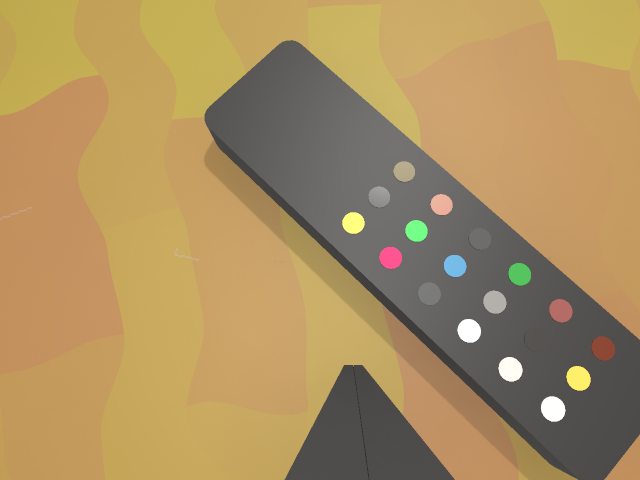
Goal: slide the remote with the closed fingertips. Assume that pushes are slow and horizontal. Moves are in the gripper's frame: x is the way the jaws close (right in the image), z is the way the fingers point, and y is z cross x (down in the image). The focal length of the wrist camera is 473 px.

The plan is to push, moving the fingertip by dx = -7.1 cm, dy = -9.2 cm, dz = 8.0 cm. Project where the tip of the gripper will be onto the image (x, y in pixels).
(154, 45)

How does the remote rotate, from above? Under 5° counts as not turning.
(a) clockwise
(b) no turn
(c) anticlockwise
b
